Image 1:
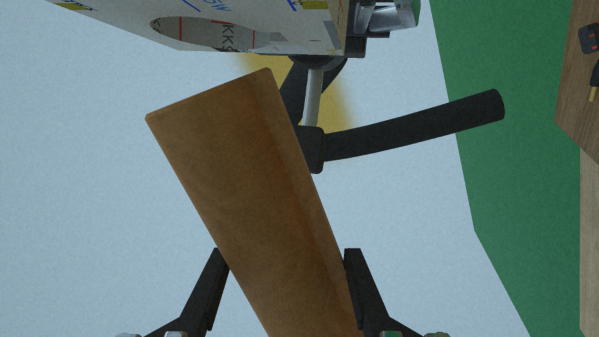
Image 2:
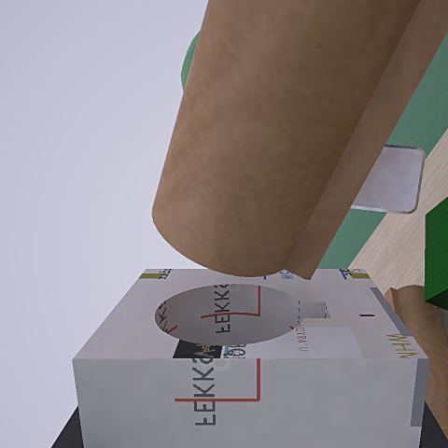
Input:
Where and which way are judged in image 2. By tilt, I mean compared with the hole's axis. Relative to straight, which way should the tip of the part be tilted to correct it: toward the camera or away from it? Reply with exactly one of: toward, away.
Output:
toward

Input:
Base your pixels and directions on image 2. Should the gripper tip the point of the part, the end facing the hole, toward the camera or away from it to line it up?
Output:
Toward the camera

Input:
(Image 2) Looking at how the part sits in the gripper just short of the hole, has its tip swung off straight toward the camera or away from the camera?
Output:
Its tip has swung 19° away from the camera.

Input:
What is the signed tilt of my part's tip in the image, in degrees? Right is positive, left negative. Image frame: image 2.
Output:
-19°

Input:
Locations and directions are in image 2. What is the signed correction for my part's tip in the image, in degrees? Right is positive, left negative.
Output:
19°

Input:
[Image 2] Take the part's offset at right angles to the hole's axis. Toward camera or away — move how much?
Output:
5.9 mm toward the camera.

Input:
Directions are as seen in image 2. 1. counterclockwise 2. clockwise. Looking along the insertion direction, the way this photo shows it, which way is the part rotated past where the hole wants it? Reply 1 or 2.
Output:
2

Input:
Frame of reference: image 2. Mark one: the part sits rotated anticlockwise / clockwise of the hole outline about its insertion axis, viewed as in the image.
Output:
clockwise

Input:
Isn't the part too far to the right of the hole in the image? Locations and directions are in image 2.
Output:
No

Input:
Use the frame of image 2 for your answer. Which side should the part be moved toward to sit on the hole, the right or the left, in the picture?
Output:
right

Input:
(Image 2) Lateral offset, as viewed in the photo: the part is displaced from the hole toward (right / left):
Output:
Left
